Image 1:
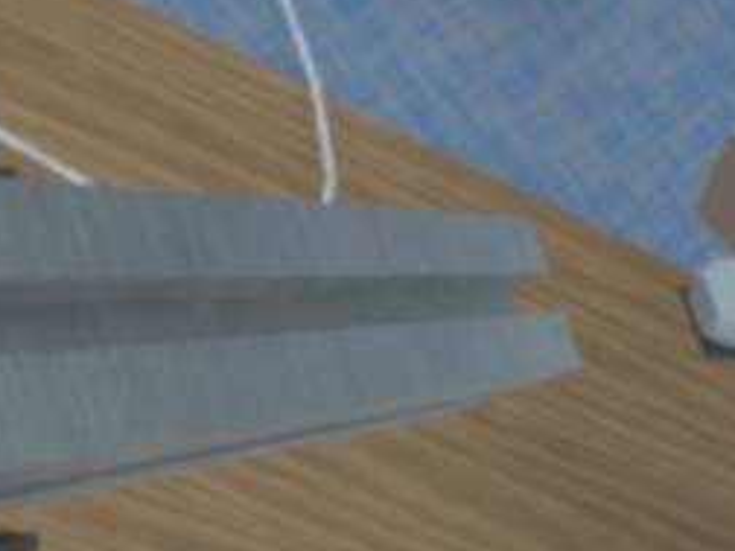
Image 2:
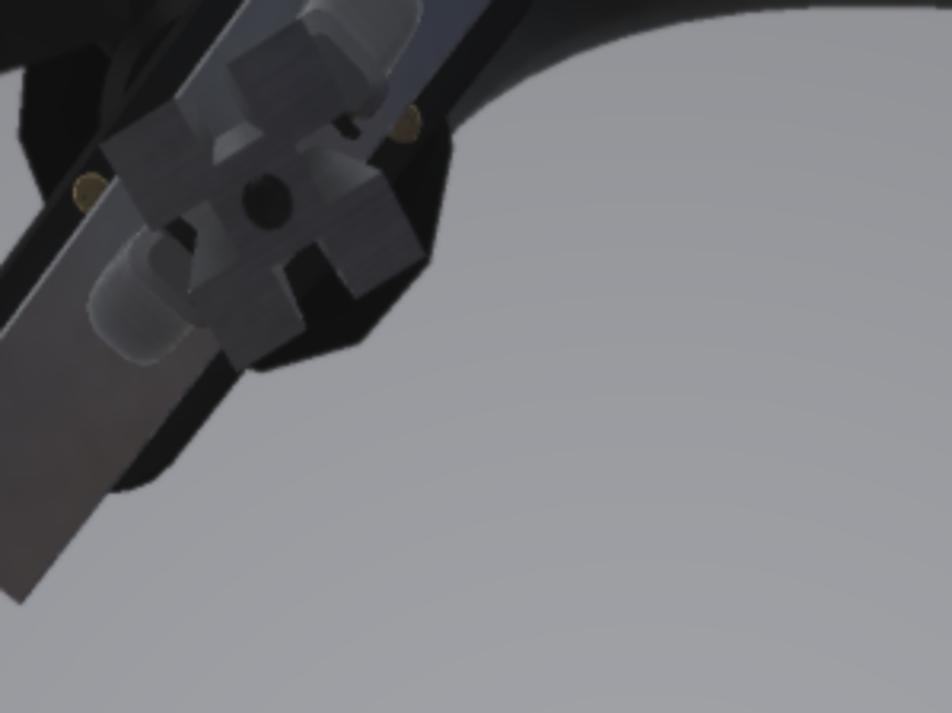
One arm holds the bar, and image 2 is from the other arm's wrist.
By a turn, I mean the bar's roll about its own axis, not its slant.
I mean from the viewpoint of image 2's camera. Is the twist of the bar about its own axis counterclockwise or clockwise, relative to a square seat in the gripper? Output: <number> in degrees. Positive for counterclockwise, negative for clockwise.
-18

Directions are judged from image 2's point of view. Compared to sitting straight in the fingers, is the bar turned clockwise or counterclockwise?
Clockwise

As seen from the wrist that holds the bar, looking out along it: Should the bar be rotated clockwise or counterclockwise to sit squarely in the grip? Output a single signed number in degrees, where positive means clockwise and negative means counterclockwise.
+18
